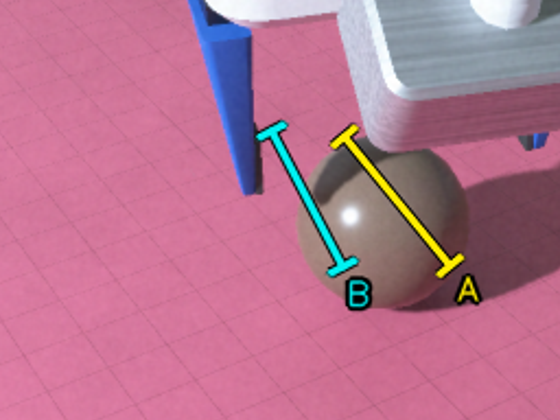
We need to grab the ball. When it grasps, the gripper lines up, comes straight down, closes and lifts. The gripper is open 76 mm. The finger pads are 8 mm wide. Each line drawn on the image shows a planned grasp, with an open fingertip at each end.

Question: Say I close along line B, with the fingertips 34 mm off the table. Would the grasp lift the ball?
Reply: No.
